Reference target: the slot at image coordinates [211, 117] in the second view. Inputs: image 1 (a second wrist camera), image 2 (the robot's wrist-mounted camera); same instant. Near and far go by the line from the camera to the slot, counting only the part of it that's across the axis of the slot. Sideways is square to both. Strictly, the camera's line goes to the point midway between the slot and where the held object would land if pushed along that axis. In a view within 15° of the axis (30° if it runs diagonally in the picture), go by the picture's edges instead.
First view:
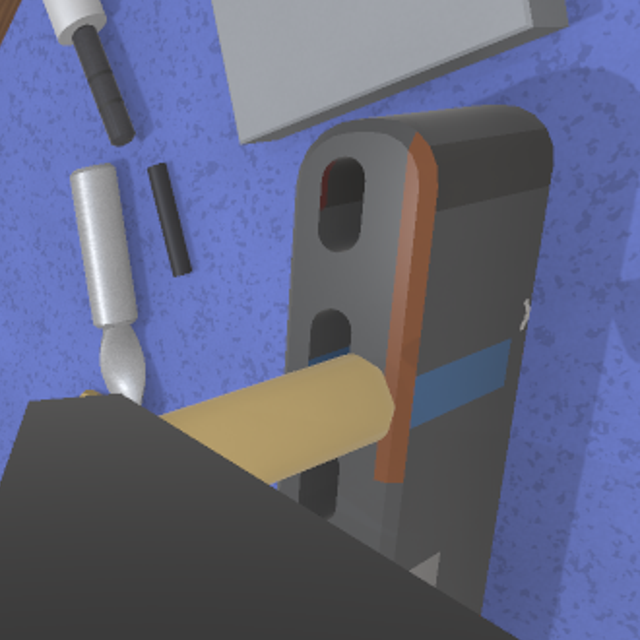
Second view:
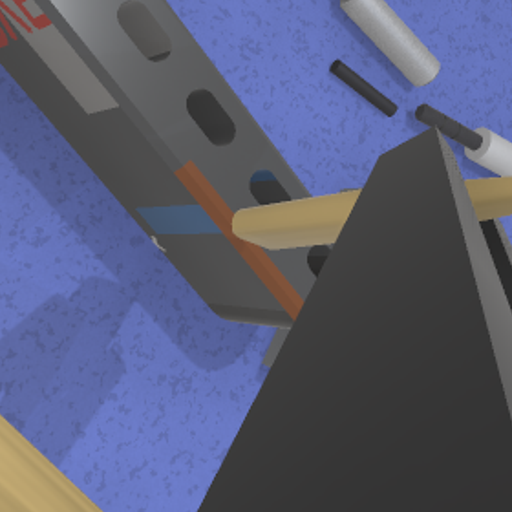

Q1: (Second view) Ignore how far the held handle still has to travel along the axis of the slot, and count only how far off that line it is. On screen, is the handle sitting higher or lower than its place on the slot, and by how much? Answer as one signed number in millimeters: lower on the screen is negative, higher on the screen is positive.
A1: -25.8 mm

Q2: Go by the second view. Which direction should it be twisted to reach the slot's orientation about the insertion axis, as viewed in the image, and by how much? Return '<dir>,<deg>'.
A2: clockwise,28

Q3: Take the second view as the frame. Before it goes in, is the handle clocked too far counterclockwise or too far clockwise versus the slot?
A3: counterclockwise

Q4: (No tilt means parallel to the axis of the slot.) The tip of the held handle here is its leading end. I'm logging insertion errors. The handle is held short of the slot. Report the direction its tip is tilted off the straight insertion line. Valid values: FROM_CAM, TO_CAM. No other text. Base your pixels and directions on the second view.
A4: TO_CAM

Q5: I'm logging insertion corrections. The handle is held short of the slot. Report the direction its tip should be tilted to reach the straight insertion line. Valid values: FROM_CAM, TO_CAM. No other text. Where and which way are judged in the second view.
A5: FROM_CAM

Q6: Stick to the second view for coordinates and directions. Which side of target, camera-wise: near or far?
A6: Far.

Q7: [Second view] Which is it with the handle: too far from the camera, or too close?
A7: Too far from the camera, 2.0 mm.

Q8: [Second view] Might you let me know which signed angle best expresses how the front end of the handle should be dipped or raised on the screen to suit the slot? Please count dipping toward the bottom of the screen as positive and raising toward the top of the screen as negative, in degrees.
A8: -4°

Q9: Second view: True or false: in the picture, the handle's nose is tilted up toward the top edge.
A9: False

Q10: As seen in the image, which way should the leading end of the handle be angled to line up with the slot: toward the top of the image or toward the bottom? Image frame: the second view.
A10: top

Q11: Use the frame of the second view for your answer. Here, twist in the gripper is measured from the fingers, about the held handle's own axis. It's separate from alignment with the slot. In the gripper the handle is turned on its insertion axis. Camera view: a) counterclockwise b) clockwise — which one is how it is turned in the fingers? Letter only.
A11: a

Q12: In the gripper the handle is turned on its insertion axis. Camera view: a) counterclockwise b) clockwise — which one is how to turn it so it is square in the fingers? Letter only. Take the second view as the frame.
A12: b

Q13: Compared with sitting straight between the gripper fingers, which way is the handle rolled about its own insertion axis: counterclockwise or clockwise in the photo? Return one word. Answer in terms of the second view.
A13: counterclockwise
